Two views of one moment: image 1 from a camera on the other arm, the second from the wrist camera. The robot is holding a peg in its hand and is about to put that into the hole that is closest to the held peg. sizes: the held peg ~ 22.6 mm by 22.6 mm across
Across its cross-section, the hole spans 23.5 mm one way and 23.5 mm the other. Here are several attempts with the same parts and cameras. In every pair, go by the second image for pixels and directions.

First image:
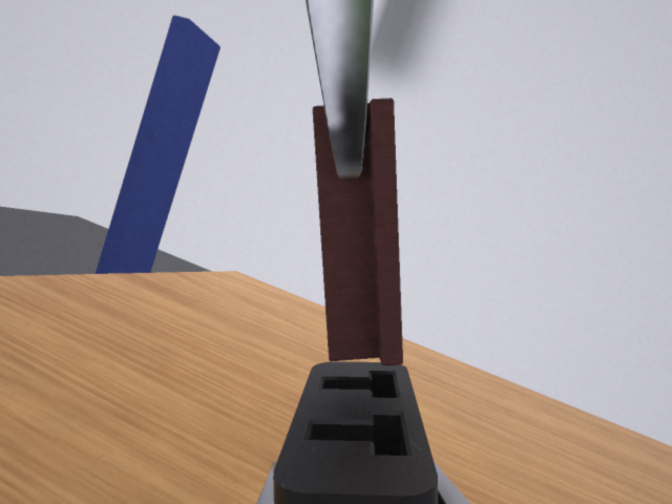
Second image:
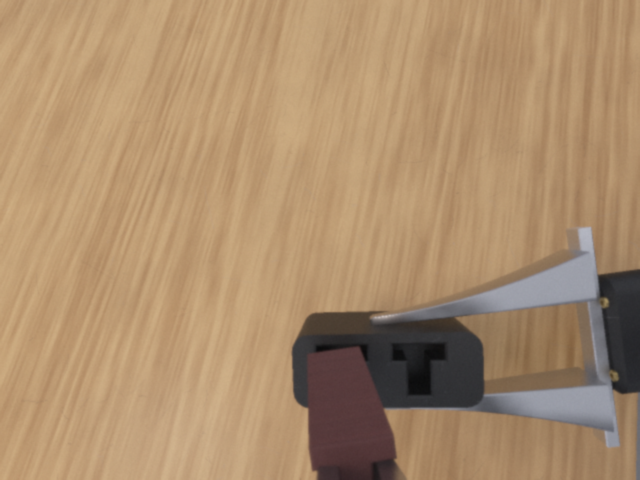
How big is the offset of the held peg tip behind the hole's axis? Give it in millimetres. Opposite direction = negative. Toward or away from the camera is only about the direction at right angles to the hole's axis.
-1.2
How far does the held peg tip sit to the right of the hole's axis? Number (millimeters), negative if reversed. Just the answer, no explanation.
-2.4
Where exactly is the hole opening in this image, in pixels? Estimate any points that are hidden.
(342, 371)
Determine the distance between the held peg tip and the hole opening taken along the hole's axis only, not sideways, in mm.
8.8

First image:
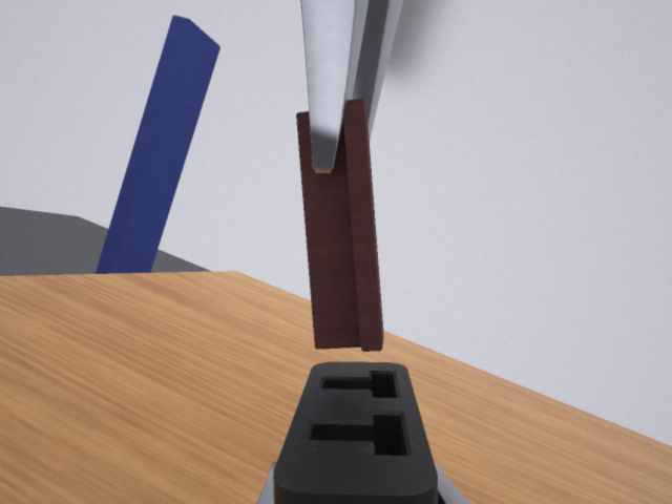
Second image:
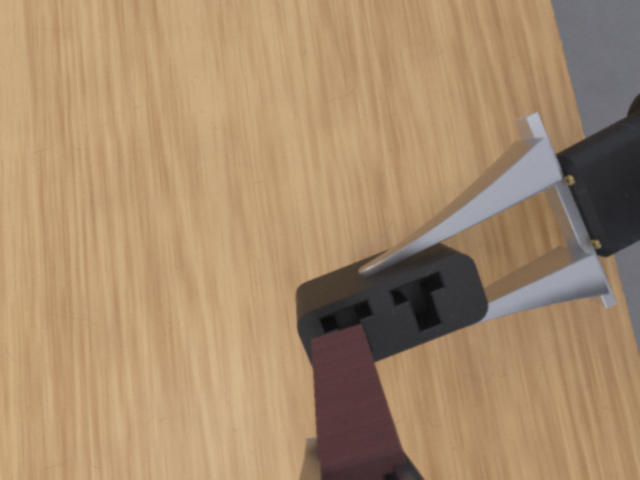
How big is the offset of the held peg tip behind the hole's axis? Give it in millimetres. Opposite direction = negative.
3.3
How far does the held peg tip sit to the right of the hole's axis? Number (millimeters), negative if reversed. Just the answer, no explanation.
-6.5
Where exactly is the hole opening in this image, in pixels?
(352, 333)
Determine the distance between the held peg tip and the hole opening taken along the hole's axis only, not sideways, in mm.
10.7

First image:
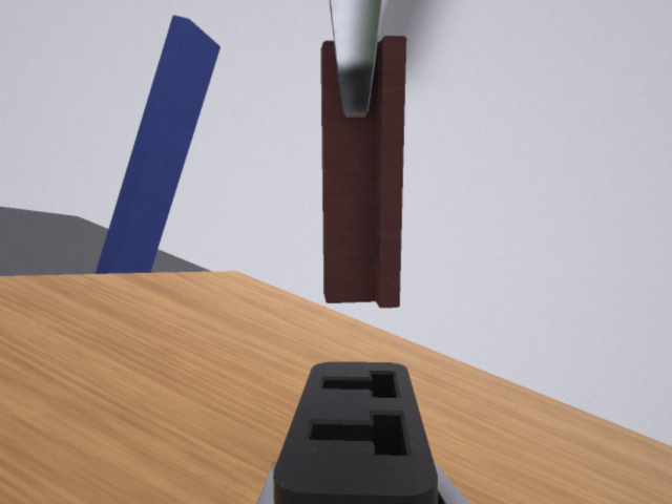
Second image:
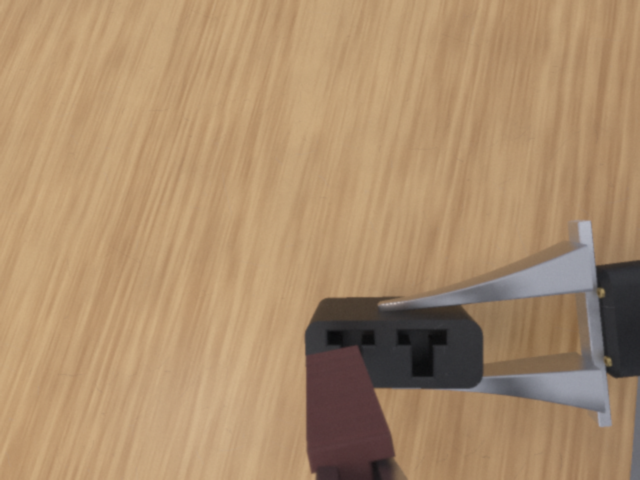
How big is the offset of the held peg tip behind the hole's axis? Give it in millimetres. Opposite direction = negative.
0.8
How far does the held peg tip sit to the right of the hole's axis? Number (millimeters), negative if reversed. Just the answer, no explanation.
-5.3
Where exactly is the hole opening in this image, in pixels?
(351, 354)
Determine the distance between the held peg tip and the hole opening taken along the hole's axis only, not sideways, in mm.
26.8
